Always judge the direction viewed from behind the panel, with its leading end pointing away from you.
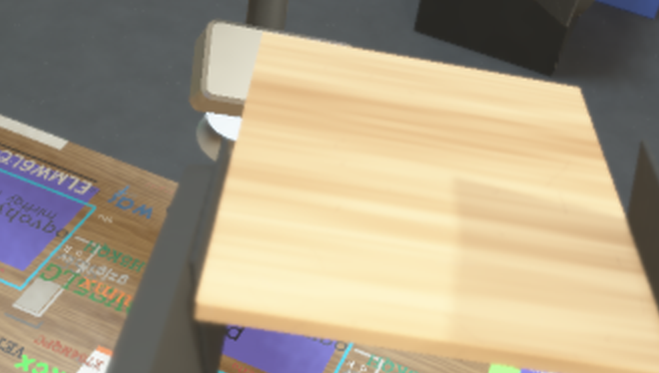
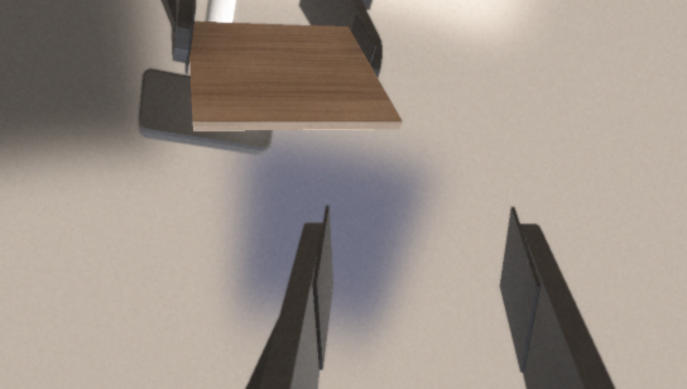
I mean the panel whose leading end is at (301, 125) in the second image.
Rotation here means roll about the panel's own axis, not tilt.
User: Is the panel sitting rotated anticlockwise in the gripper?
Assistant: No
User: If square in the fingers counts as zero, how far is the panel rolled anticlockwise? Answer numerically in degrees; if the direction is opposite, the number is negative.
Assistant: -10.6
